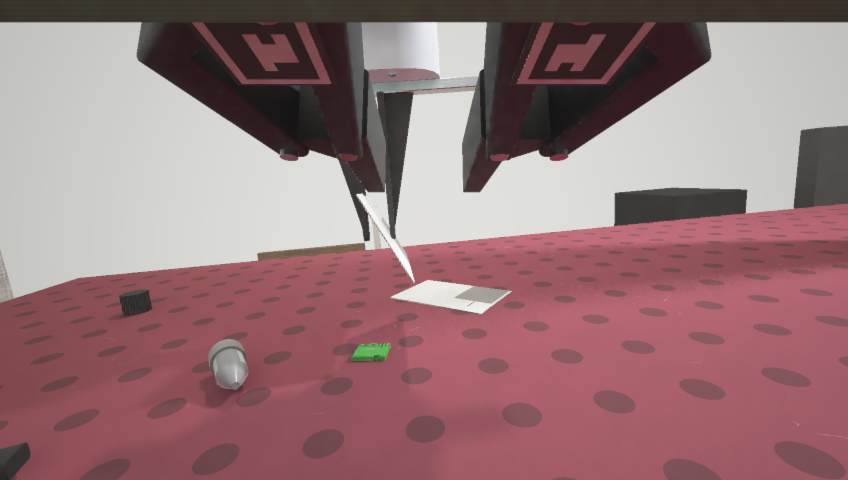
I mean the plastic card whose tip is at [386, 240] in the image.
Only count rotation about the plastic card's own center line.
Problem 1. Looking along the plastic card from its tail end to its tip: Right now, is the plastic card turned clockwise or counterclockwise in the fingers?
Clockwise
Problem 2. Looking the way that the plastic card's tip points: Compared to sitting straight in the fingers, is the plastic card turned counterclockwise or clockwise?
Clockwise
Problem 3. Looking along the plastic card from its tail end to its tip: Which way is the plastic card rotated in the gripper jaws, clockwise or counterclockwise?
Clockwise
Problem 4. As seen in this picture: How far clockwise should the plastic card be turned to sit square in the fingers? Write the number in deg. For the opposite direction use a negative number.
27
